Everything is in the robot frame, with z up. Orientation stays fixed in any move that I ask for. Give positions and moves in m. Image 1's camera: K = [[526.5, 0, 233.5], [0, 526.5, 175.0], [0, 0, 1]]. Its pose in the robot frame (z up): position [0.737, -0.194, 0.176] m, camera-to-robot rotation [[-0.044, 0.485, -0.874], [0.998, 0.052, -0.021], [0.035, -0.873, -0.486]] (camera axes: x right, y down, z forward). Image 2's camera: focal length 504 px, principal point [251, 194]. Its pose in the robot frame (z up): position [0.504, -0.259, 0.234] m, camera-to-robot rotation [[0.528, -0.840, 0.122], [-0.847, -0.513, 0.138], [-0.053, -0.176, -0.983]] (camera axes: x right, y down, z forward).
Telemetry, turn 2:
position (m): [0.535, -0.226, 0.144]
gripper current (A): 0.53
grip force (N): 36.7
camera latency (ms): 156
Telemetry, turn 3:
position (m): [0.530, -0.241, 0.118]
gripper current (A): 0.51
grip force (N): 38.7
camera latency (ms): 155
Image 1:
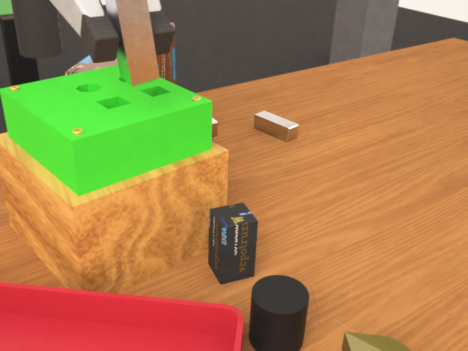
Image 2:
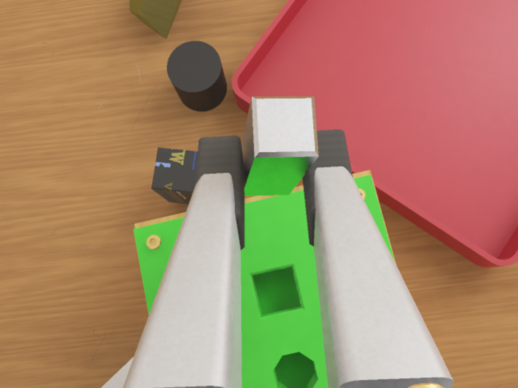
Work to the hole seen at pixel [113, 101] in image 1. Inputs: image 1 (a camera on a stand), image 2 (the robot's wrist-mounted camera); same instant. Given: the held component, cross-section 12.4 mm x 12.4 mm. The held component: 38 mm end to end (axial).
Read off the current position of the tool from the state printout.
[0.530, -0.241, 0.118]
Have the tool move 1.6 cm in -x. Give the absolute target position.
[0.514, -0.241, 0.118]
